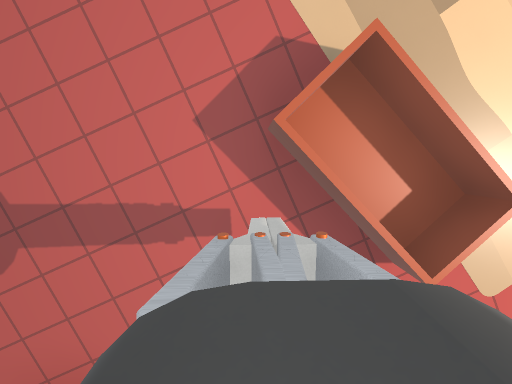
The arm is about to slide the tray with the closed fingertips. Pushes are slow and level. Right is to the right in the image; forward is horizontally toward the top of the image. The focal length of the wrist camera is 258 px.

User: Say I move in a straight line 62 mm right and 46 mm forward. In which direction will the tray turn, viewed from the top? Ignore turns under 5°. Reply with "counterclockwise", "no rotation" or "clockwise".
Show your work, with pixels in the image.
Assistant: The push goes from (265, 232) to (378, 149).
In the image, it goes mostly right.
The center of mass is at (382, 162). Projected to the push's height, it's at (391, 161).
The push's line passes above the center of mass.
Pushing right, above the center of mass, turns it clockwise.
Answer: clockwise

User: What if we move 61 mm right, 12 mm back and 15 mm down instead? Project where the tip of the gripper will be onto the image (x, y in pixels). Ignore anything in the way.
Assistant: (360, 244)

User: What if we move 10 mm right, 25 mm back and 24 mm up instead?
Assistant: (290, 296)
